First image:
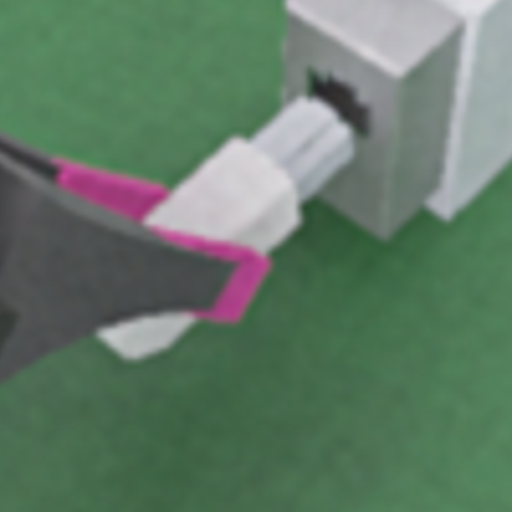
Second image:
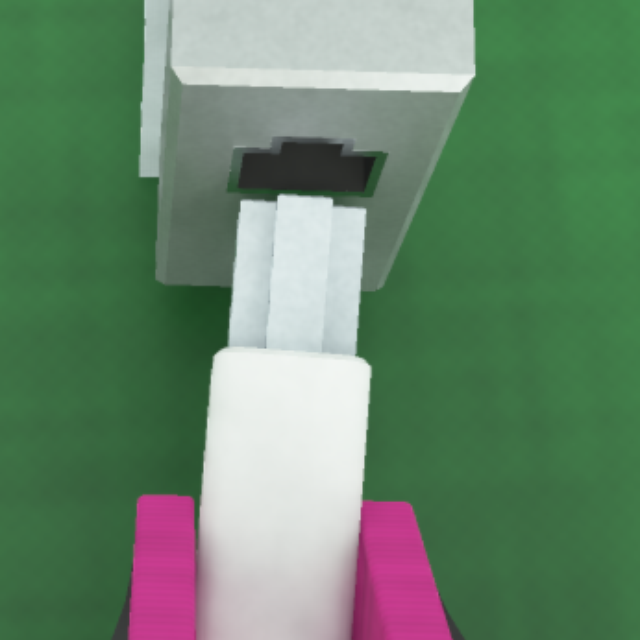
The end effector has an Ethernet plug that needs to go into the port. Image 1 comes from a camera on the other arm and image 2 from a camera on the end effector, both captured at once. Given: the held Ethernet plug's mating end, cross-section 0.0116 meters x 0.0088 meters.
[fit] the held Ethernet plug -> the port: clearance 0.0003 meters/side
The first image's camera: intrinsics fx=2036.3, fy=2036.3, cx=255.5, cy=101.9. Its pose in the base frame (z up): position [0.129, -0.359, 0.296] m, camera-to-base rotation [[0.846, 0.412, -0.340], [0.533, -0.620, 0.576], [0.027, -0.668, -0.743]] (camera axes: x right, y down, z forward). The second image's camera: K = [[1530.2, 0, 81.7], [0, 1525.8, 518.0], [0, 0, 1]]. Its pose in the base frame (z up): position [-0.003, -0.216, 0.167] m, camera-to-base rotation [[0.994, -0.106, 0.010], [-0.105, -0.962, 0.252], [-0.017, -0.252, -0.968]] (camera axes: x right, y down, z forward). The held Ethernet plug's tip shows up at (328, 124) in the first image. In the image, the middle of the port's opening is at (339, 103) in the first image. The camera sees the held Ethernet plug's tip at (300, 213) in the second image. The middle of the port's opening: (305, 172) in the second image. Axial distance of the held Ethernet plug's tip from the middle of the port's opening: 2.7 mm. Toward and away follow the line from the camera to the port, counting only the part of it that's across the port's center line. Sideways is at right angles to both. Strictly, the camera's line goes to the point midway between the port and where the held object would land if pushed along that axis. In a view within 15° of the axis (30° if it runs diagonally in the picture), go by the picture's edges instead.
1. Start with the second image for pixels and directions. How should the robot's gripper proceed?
Tilt the Ethernet plug's tail end 4° right and 8° to the near side, pivoting on its tip. Shift the Ethernet plug 3.1 mm to the near side. Then guide it straight in.
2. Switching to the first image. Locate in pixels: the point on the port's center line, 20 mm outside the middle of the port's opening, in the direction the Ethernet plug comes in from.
(263, 170)
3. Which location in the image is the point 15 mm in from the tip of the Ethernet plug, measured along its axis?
(268, 179)
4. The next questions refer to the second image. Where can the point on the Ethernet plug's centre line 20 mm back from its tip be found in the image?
(284, 419)
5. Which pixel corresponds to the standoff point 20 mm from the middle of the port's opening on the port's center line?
(303, 373)
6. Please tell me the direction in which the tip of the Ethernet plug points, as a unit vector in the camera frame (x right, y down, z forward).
[0.09, -0.99, 0.11]
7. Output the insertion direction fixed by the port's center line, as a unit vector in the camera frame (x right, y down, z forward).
[0.04, -0.97, 0.25]
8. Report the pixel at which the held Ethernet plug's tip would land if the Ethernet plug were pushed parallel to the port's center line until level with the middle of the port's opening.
(300, 187)
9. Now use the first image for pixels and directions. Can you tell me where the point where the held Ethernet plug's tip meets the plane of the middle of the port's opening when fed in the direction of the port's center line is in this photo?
(337, 115)
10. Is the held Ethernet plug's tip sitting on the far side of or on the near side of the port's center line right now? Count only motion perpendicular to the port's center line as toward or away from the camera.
Far side
